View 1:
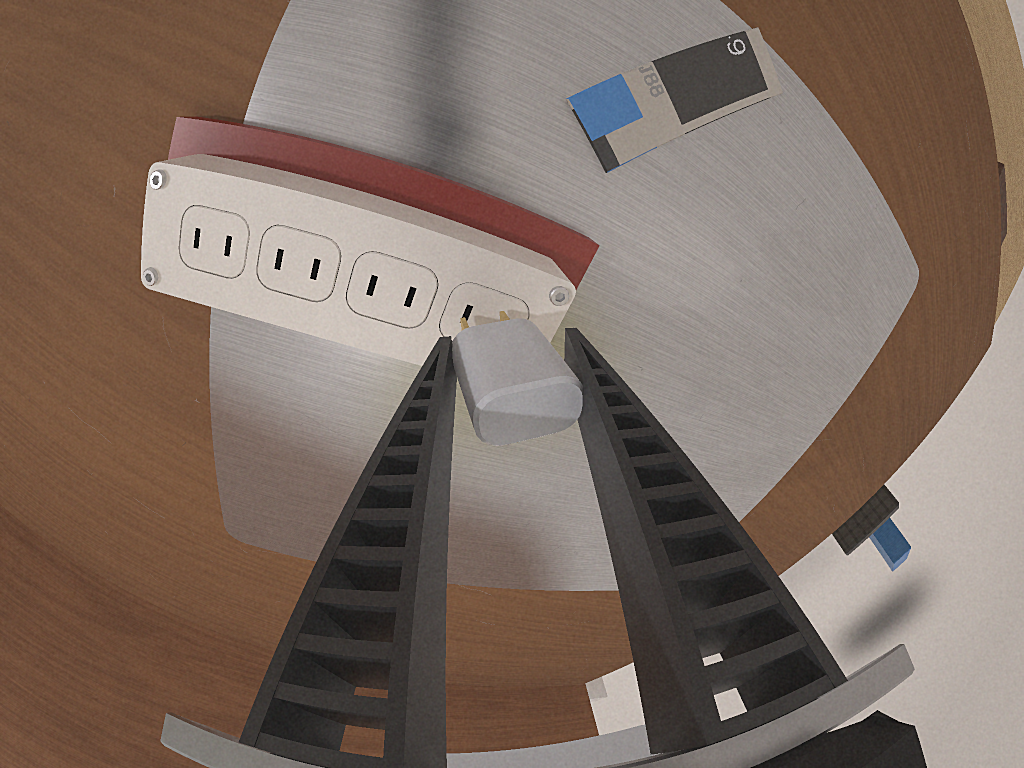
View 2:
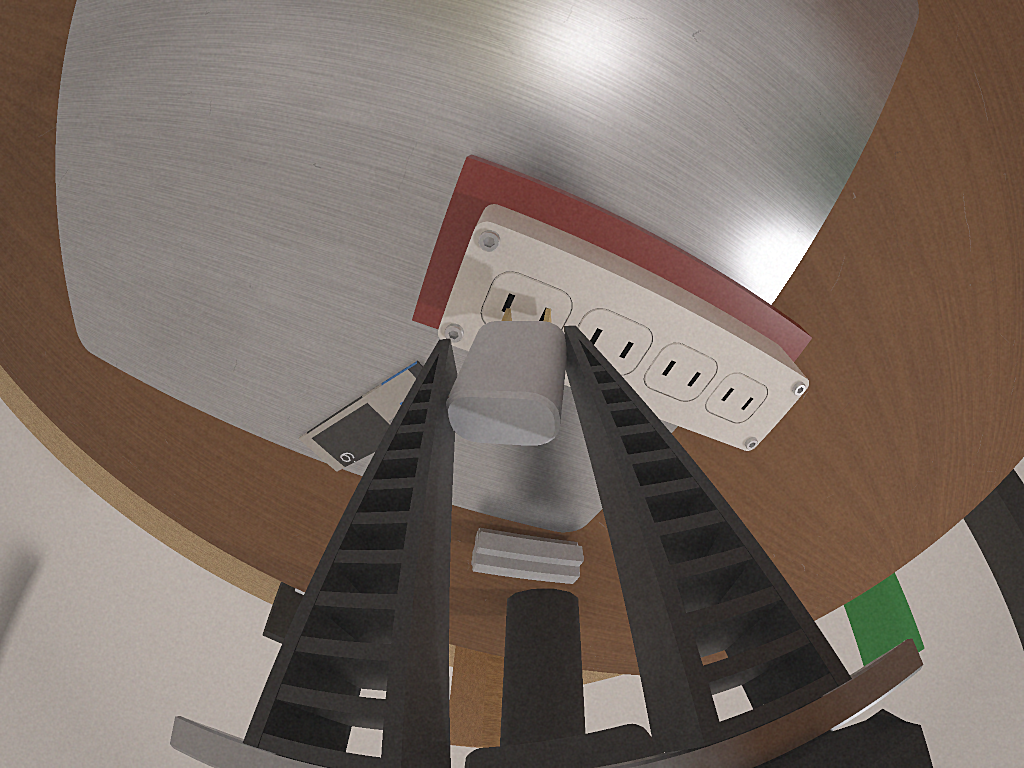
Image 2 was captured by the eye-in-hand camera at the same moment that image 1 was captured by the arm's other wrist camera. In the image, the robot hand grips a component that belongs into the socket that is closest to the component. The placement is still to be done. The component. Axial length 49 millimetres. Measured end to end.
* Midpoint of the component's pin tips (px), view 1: [482, 322]
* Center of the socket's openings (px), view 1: [484, 320]
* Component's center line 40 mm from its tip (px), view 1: [520, 391]
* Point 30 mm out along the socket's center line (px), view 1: [495, 369]
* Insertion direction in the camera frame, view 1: [-0.16, -0.57, 0.81]
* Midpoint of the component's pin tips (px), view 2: [529, 316]
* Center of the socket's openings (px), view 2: [526, 310]
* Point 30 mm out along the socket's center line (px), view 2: [525, 360]
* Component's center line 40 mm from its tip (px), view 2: [507, 396]
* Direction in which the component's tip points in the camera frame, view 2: [0.16, -0.61, 0.78]
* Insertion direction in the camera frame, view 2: [0.04, -0.60, 0.80]
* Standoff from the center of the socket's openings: 3.3 mm
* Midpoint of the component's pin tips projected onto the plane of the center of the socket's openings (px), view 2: [529, 312]
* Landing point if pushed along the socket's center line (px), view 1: [481, 318]
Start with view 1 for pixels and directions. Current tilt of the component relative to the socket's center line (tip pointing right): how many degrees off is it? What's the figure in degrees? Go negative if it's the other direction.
-7.4
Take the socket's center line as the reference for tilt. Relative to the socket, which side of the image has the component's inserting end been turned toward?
Left
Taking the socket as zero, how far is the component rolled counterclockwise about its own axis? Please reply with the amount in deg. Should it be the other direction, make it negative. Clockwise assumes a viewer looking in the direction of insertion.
26.8
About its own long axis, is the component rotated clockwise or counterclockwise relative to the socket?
Counterclockwise
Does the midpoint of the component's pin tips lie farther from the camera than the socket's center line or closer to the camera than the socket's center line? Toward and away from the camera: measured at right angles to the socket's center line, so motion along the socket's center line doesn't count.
Closer
